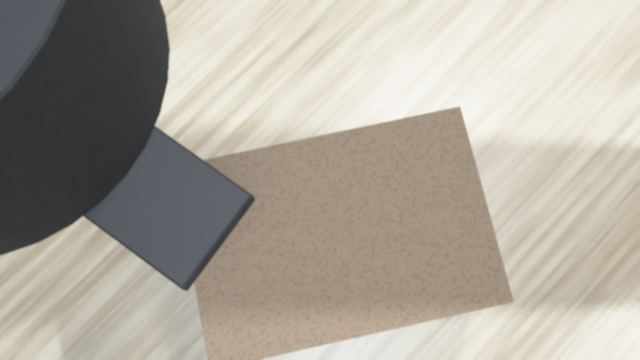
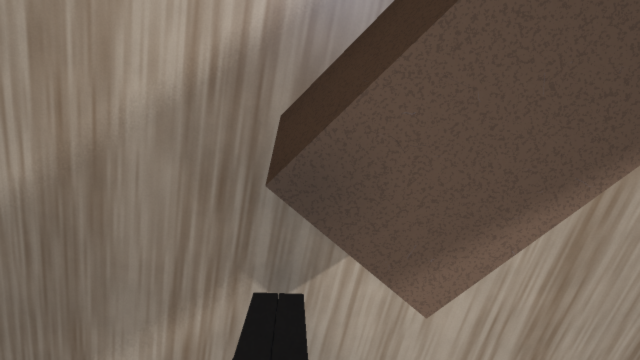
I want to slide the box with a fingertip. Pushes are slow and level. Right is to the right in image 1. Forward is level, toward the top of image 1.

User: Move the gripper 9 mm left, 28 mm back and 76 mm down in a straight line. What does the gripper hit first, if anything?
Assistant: Nothing
